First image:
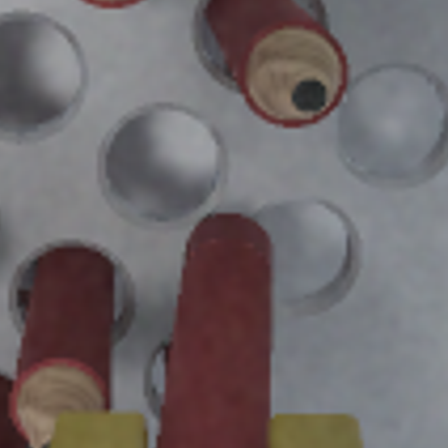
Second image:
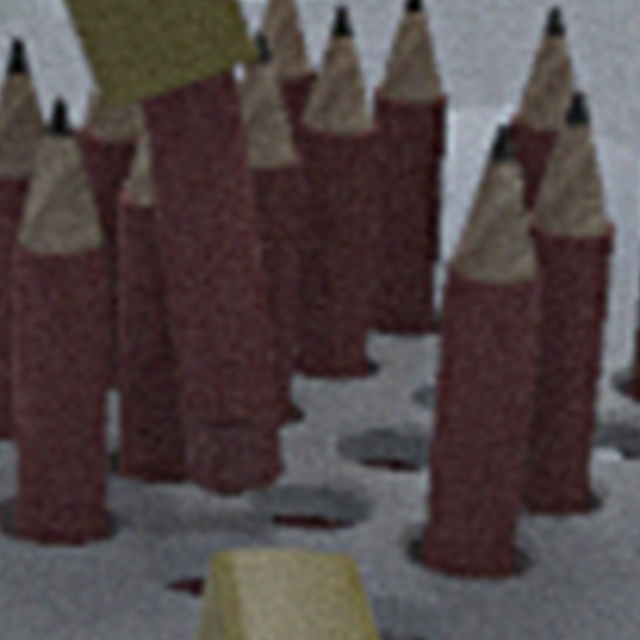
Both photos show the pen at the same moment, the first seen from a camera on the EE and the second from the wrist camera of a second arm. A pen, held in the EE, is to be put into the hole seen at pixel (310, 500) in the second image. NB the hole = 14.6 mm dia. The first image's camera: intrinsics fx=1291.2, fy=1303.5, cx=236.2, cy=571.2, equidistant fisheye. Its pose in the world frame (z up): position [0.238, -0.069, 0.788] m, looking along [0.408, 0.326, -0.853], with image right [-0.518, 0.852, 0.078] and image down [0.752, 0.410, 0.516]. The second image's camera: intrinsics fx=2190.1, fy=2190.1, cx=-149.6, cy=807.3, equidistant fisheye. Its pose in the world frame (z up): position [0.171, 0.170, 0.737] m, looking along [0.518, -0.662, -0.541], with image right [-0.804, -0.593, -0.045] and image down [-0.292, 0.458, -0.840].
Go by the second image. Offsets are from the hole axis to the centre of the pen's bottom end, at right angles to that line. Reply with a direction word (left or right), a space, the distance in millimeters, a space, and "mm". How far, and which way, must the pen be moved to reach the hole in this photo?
right 8.4 mm
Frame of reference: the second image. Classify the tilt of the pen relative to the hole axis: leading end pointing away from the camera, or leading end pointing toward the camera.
Toward
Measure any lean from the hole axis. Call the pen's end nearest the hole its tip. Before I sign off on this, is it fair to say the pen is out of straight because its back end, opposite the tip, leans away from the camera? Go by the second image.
Yes
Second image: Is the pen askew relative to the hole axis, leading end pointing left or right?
Right
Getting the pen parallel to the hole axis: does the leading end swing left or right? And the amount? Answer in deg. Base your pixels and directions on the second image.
Left, 8°
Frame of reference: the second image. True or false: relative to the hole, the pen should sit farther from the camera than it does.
True
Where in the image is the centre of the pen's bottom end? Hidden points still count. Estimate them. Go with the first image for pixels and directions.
(229, 249)
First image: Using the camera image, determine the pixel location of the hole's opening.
(163, 168)
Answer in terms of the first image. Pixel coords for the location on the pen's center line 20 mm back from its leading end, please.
(223, 325)
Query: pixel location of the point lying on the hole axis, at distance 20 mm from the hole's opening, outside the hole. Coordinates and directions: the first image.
(167, 209)
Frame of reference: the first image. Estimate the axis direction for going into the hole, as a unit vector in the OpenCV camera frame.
[-0.08, -0.52, 0.85]
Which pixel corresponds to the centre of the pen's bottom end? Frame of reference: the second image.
(238, 483)
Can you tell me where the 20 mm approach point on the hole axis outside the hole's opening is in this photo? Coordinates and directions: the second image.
(318, 342)
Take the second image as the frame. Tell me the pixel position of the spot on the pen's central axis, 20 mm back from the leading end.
(218, 314)
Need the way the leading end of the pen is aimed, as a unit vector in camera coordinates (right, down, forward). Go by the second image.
[0.17, 0.89, 0.43]
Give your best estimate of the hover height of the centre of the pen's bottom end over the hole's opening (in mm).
5.6 mm
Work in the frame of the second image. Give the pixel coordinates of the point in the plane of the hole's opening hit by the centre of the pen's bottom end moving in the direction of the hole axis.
(236, 527)
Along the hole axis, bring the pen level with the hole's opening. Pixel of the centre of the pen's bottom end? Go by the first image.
(226, 236)
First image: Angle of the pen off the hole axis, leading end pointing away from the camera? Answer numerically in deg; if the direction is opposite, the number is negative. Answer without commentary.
-7
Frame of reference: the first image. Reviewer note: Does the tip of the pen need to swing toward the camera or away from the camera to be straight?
The tip needs to swing 7° away from the camera.
